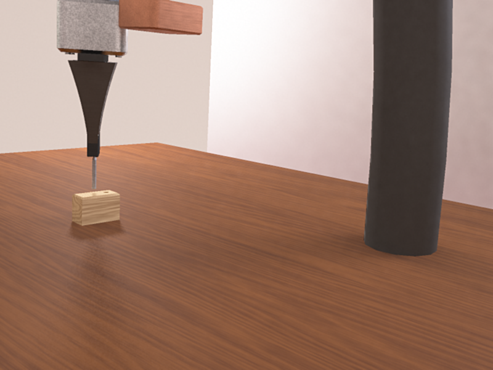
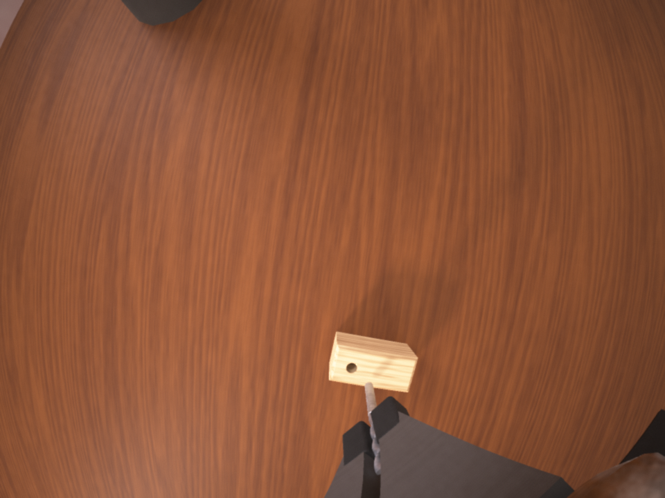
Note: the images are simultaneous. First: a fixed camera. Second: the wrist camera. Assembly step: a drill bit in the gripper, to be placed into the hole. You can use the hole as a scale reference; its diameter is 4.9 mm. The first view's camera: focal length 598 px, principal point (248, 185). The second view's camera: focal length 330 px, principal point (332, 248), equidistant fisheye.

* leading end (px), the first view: (94, 188)
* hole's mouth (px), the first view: (106, 192)
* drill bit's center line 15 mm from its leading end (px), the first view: (94, 172)
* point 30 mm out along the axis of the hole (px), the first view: (106, 159)
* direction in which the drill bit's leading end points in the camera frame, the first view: [-0.05, 0.99, 0.14]
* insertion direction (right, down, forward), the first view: [-0.06, 0.98, 0.20]
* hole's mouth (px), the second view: (351, 368)
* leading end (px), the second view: (368, 385)
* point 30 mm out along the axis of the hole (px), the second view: (356, 397)
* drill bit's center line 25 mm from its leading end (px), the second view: (373, 413)
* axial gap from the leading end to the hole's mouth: 0.3 cm
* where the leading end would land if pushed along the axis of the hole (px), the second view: (368, 382)
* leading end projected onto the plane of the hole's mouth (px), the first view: (94, 192)
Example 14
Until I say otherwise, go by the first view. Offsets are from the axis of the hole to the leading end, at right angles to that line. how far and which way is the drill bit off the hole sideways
10 mm left
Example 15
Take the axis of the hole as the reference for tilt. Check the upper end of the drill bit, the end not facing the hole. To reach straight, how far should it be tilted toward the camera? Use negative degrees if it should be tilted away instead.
3°
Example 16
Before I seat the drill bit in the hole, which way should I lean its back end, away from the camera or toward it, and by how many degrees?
Toward the camera, by 3 degrees.
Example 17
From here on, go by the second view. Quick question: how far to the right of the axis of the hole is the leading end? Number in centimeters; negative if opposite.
0.6
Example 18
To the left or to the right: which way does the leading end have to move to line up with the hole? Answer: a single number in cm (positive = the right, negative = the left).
-0.6
